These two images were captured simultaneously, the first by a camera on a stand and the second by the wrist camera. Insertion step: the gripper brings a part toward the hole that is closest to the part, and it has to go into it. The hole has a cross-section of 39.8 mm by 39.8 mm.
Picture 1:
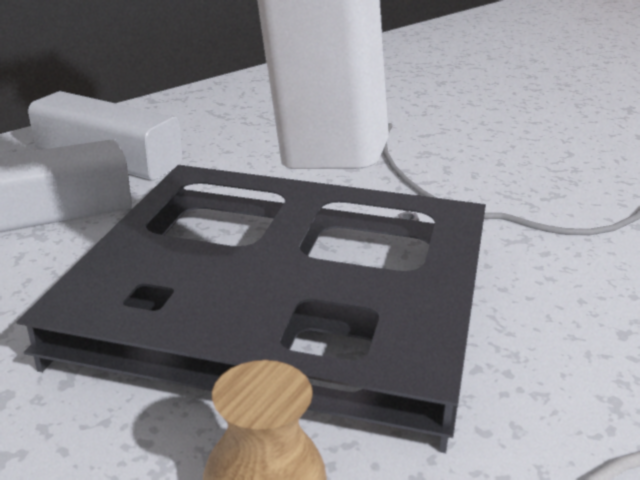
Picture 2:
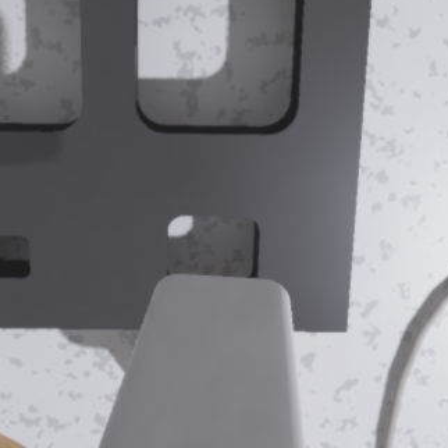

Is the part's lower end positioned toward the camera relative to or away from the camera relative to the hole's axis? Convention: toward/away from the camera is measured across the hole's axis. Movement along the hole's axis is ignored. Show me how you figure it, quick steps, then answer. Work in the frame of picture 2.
Picture 2: tip at (220, 337), hole at (213, 259)
Picture 1: tip at (336, 150), hole at (330, 327)
Let g be the gap along the axis, d the offset away from picture 2's camera, and s the offset to the right in picture 2
s ≈ -0.9 mm
In picture 2 it looks 22.4 mm out along the axis: 0.43 g + 0.9 d = 22.4
In picture 1 it looks 72.5 mm out along the axis: 0.8 g - 0.6 d - 0.05 s = 72.5
Solving: g = 80.4 mm, d = -13.5 mm
So: Toward
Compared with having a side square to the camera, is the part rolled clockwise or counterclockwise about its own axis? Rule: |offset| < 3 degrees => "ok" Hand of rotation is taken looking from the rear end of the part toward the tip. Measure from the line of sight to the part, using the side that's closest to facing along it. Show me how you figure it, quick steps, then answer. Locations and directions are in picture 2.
Across its tip, its midline runs from (157, 332) to (285, 342)
Square to the camera, that would run from (157, 328) to (285, 347)
So it's rolled about 5° counterclockwise
So: Counterclockwise
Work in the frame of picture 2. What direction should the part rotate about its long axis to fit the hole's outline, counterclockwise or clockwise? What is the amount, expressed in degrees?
Clockwise, 1 degree
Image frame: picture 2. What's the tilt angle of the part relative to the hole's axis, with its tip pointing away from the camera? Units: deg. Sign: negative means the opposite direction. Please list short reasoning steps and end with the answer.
If it were straight, the part would be seen about 32° from end-on
It's seen about 31° from end-on
Its rear end leans 32 - 31 = 1° toward the camera, so its tip points away from the camera
So: 1
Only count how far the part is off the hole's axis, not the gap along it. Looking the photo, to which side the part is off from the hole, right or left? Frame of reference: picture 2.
Left
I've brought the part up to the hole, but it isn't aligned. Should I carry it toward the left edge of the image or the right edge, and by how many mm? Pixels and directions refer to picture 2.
The right edge, 0.9 mm
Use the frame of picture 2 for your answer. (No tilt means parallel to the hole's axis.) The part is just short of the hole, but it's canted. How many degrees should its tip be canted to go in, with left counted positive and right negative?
+7°
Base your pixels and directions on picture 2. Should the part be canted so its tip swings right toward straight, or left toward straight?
Left
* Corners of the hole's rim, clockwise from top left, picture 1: (300, 296), (382, 309), (365, 363), (275, 347)
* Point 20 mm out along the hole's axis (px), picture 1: (331, 291)
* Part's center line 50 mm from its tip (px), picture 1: (323, 27)
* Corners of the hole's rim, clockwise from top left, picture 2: (167, 215), (260, 216), (257, 302), (166, 301)
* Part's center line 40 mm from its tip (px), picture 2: (210, 433)
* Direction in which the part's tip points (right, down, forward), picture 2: [0.13, -0.18, 0.97]
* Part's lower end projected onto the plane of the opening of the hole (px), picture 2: (207, 231)
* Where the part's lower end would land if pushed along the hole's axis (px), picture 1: (331, 310)
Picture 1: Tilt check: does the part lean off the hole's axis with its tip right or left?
Right
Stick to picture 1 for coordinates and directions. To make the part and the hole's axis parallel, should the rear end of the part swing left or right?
Right
